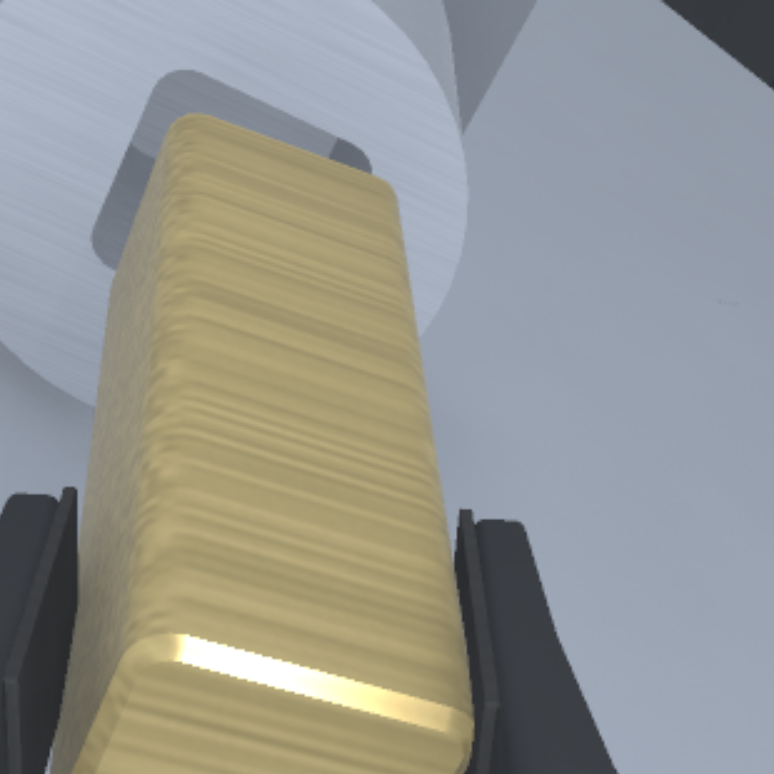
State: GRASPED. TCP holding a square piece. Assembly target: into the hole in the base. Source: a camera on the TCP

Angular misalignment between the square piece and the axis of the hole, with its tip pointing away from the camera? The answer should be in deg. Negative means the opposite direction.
-1
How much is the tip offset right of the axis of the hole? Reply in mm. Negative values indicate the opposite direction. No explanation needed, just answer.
2.9
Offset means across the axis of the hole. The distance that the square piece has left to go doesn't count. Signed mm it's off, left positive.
-2.9 mm
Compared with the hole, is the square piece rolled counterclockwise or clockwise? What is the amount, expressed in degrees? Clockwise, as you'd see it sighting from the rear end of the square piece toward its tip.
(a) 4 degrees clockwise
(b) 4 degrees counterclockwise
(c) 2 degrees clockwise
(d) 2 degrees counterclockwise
b
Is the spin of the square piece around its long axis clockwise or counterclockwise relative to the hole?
Counterclockwise
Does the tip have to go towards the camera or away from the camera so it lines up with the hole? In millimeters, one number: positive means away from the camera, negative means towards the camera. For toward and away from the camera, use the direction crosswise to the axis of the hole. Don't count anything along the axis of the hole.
4.3
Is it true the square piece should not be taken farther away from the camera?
No
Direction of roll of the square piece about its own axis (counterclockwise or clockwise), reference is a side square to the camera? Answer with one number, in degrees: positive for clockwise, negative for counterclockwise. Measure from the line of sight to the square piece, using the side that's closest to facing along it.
20
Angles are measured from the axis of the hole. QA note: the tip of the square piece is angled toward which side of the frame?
Left
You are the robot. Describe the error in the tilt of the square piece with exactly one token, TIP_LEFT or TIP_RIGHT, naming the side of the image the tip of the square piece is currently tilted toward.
TIP_LEFT
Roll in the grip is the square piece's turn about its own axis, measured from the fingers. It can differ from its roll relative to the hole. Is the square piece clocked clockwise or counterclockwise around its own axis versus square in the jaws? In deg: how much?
19 degrees clockwise
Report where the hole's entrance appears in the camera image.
[230, 208]
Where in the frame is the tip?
[251, 245]
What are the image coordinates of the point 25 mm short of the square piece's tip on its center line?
[252, 372]
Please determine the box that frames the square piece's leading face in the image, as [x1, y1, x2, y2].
[116, 113, 392, 364]
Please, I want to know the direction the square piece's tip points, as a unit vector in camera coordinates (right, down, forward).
[-0.06, -0.63, 0.77]
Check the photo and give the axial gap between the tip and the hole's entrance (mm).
17.1
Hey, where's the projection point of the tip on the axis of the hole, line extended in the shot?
[220, 278]
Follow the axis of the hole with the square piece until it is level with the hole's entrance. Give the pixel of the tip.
[259, 177]
